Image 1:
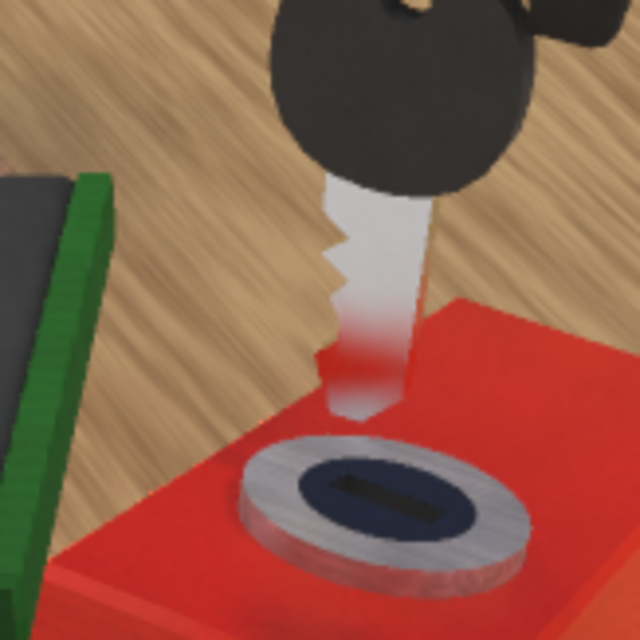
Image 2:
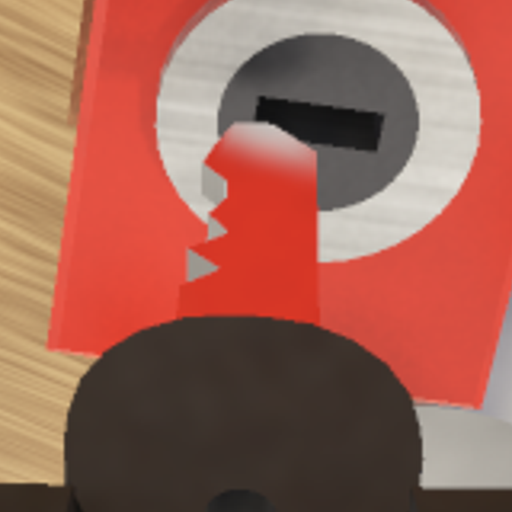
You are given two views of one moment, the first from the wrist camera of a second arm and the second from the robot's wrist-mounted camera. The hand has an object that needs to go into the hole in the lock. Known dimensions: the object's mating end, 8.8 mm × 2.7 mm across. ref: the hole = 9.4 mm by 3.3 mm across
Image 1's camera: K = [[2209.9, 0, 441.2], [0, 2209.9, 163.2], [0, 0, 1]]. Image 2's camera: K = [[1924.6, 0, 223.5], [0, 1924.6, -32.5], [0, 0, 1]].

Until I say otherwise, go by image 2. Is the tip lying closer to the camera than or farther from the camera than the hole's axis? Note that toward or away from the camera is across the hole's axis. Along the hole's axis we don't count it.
closer

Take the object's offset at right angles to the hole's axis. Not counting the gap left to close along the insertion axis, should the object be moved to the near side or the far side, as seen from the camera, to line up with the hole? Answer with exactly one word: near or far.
far

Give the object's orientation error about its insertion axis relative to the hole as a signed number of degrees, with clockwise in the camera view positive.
-7°

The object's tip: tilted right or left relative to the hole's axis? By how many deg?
right, 1°

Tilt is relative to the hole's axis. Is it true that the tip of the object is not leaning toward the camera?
No

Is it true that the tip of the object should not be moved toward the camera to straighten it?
Yes

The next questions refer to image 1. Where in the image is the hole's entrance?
(387, 498)

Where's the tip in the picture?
(351, 410)

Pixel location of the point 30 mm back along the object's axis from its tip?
(400, 69)

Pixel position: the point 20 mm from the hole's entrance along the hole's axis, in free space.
(435, 269)

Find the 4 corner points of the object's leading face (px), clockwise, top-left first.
(341, 398), (371, 407), (360, 421), (330, 413)

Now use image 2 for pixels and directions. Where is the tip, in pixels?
(252, 138)

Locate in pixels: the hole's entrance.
(318, 124)

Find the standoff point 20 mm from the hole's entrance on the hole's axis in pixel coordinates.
(328, 274)

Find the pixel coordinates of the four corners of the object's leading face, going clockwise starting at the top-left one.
(234, 122), (272, 124), (270, 155), (233, 153)

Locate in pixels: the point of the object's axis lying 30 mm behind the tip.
(242, 453)

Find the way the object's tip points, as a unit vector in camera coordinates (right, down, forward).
[0.03, -0.52, 0.85]

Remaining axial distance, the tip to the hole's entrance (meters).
0.0058 m

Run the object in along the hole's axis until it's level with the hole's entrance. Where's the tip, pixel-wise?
(252, 100)

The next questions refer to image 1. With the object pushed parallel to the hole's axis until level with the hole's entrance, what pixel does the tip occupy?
(338, 474)
